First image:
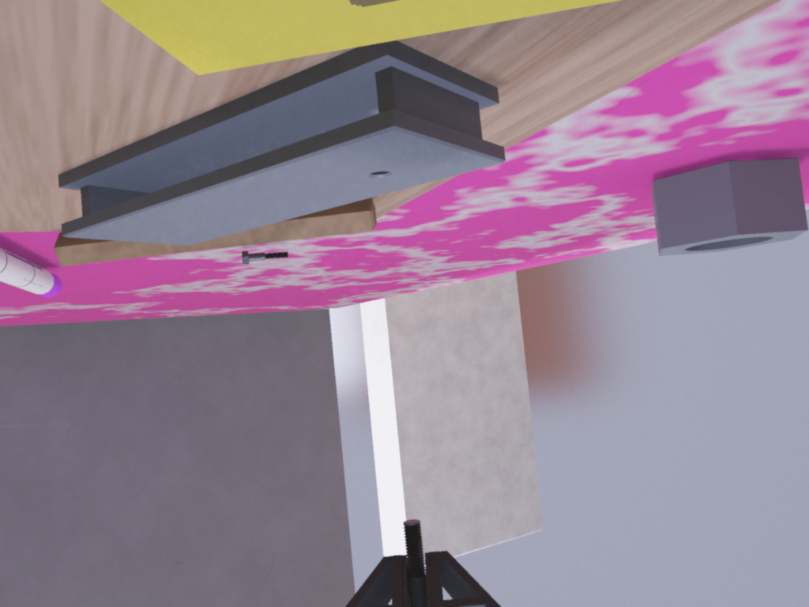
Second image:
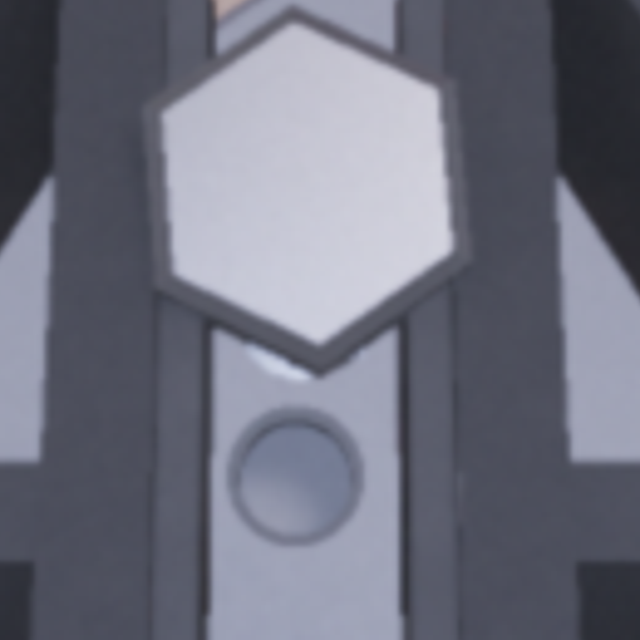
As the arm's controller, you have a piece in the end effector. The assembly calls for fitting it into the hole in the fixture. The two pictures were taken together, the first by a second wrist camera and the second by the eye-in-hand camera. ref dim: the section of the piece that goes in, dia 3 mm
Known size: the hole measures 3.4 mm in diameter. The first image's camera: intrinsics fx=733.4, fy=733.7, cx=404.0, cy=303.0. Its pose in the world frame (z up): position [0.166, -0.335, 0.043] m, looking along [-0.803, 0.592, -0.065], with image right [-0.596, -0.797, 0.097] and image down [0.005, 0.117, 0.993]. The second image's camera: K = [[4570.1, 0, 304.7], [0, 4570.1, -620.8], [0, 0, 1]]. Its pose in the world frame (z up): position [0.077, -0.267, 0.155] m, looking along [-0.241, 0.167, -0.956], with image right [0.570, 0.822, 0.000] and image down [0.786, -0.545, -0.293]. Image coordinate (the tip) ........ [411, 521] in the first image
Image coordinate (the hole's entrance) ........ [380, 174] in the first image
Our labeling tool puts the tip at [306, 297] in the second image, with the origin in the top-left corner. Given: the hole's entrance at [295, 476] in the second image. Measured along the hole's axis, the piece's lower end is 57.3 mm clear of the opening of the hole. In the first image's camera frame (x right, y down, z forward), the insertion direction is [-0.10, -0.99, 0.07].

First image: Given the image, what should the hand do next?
It's lined up and straight, so guide it straight in.
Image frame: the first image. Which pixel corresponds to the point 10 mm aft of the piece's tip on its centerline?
[417, 584]
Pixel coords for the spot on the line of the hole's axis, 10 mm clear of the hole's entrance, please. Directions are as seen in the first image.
[385, 233]
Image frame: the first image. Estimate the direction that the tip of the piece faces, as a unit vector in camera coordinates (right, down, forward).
[-0.10, -0.99, 0.07]
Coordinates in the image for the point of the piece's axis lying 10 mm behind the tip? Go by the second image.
[306, 234]
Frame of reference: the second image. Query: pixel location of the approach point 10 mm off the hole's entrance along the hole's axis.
[294, 453]
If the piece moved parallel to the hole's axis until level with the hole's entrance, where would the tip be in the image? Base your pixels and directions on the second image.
[305, 488]
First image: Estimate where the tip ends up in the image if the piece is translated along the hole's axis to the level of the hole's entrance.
[378, 174]
